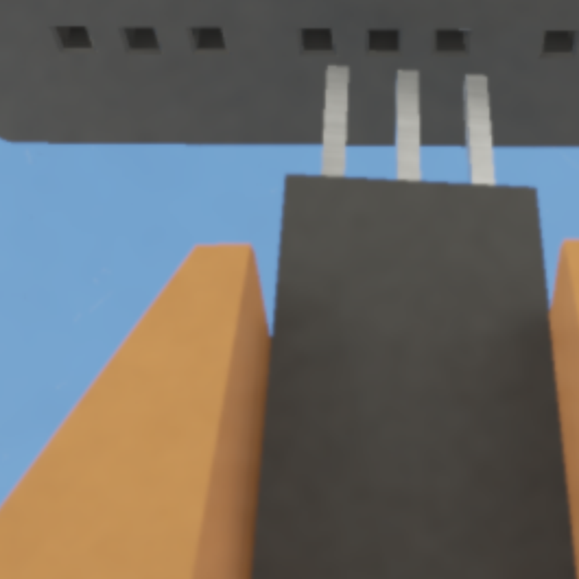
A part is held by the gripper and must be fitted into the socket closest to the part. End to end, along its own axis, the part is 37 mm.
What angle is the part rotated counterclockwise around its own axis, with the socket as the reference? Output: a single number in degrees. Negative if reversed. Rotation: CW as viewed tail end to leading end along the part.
-6
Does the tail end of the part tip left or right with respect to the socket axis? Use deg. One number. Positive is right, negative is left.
1
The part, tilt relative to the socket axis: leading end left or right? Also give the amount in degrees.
Left, 1 degree
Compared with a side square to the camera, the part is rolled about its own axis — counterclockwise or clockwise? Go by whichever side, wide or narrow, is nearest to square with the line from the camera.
Clockwise
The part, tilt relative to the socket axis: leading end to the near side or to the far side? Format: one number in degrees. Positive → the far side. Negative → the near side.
-1
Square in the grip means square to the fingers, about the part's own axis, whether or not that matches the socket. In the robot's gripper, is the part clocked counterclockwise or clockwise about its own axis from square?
Clockwise
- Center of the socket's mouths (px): (383, 43)
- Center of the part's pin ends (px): (406, 77)
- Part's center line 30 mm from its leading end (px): (410, 478)
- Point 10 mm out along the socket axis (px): (379, 145)
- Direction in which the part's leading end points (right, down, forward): [-0.02, -0.81, 0.58]
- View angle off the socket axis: 45 degrees
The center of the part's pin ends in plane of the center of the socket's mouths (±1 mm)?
No
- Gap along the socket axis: 3.6 mm
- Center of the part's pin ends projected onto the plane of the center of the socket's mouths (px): (407, 43)
